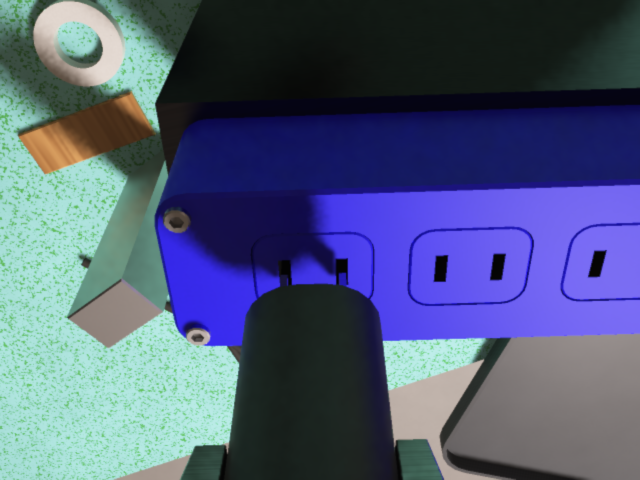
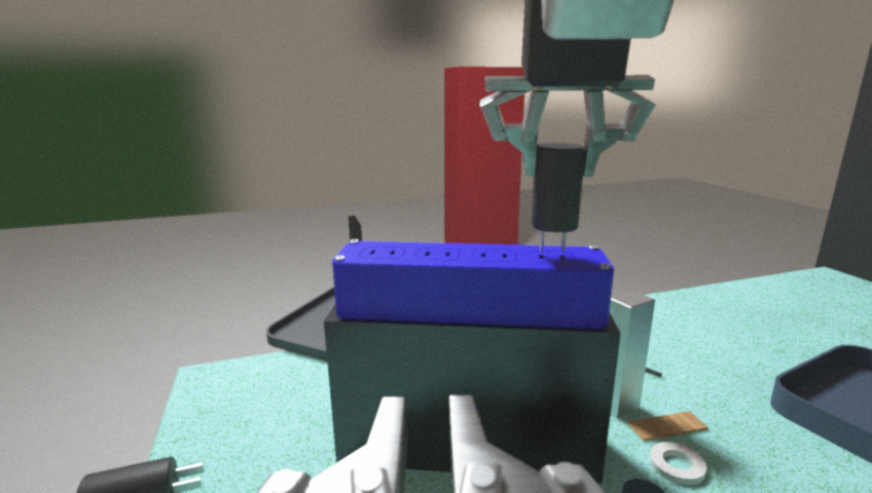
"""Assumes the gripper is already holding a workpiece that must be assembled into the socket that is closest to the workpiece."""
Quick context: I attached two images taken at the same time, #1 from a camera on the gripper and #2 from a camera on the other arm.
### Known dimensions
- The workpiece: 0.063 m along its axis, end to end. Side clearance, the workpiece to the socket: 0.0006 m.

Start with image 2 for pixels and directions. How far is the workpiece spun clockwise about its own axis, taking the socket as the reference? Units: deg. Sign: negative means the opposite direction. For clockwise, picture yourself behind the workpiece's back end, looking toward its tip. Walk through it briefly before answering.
Across its tip, its midline runs from (540, 250) to (564, 251)
Matched to the socket, that would run from (540, 250) to (564, 251)
So it's rolled about 0°
Answer: 0
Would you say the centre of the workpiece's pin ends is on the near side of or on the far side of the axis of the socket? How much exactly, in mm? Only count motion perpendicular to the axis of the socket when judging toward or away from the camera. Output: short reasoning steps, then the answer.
Image 2: tip at (552, 251), socket at (551, 256)
Image 1: tip at (313, 284), socket at (313, 272)
Let g be the gap along the axis, d the offset away from image 2's camera, and s the offset to the right in image 2
s ≈ -0.1 mm
In image 2 it looks 3.4 mm out along the axis: 0.94 g + 0.33 d = 3.4
In image 1 it looks 2.5 mm out along the axis: 0.62 g + 0.78 d - 0.08 s = 2.5
Solving: g = 3.5 mm, d = 0.4 mm
Answer: 0.4 mm to the far side
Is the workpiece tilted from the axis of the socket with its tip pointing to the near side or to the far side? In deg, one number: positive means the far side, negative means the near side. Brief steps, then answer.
If it were straight, the workpiece would be seen about 72° from end-on
It's seen about 71° from end-on
Its back end leans 72 - 71 = 1° to the near side, so its tip points to the far side
Answer: +1
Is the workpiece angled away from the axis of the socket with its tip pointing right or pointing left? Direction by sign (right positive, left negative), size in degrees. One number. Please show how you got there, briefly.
Tip at (552, 251)
50 mm back along its center line: (558, 168)
If it were straight, that would be at (557, 168)
The difference has a component of 0.5 px right
At about 1.79 px/mm, that's 0.5 / 1.79 = 0.3 mm
Its back end leans asin(0.3 / 50) = 0° that way
Answer: 0
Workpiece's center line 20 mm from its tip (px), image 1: (313, 348)
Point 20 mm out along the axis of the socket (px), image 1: (313, 334)
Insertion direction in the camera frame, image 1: [-0.01, -0.57, 0.82]
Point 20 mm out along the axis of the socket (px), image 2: (554, 225)
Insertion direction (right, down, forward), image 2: [0.01, 0.95, 0.31]
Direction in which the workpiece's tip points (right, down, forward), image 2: [0.00, 0.95, 0.32]
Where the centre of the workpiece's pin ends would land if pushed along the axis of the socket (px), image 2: (551, 256)
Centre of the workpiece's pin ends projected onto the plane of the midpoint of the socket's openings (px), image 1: (313, 274)
